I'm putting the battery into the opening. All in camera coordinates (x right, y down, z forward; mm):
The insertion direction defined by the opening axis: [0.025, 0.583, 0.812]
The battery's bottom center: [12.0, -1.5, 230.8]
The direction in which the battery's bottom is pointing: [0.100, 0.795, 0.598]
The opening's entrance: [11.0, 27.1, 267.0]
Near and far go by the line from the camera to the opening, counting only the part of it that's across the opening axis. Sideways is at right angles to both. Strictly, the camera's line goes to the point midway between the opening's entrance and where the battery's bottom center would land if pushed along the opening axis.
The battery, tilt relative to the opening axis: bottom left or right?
Right

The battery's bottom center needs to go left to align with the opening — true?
Yes

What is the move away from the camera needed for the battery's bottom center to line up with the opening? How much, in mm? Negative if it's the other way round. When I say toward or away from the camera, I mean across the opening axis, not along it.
-2

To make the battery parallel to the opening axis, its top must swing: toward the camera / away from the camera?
Toward
